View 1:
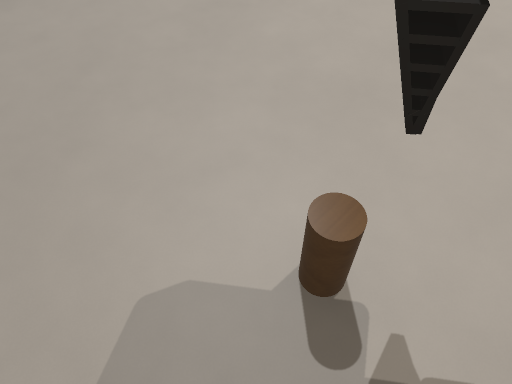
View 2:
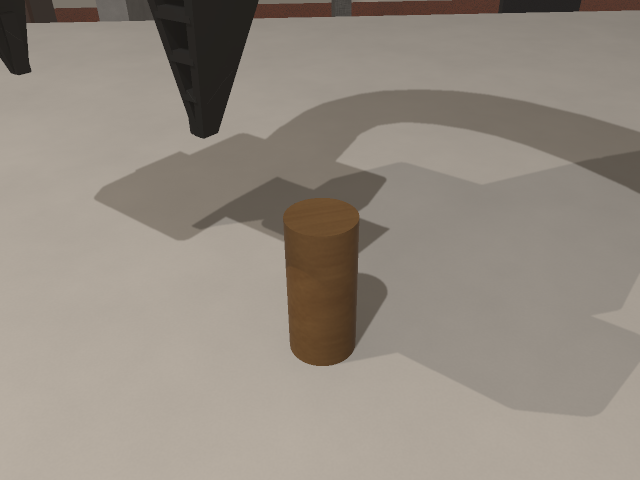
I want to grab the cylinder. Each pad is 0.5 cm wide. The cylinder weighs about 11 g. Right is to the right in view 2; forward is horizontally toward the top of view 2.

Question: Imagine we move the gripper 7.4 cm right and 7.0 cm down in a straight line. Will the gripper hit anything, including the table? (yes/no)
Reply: yes
